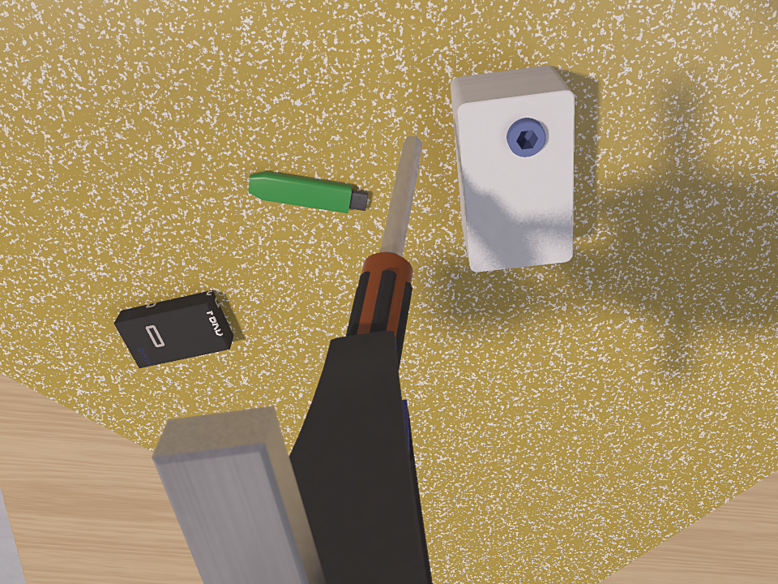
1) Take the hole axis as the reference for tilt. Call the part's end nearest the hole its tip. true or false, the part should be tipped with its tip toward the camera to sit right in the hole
false

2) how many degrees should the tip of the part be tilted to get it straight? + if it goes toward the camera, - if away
-15°

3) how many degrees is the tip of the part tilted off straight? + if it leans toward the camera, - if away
+15°

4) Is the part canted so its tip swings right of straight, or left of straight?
Right

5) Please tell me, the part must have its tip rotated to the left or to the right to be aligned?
To the left.

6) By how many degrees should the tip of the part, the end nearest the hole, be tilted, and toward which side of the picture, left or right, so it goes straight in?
14° to the left

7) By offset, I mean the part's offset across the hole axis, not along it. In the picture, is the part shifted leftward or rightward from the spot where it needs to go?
It's shifted leftward.

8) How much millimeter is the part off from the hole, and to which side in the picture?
37.4 mm to the left

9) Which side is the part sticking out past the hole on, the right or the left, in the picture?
left

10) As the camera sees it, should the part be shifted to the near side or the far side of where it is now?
the far side
